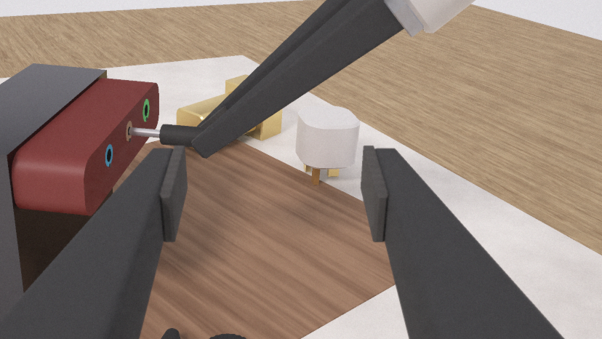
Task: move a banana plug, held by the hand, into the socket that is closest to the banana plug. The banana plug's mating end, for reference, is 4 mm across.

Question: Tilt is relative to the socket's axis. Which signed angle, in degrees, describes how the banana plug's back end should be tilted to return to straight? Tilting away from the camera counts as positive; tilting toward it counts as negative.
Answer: +8.6°
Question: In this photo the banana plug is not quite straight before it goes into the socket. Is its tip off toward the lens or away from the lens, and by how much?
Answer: Away from the lens, 8.6°
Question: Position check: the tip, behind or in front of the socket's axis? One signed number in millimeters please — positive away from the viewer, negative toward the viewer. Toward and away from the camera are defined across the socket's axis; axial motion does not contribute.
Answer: 0.0
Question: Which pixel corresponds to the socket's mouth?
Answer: (129, 131)
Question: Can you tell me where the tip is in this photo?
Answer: (129, 131)
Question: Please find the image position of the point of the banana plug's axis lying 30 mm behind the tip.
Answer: (186, 136)
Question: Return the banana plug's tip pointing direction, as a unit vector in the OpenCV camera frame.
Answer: [-0.97, -0.10, 0.22]
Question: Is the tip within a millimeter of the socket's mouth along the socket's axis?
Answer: yes
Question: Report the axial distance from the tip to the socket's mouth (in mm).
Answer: 0.4 mm
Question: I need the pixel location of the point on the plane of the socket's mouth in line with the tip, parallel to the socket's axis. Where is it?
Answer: (129, 131)
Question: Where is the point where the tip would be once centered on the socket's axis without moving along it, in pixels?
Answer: (129, 131)
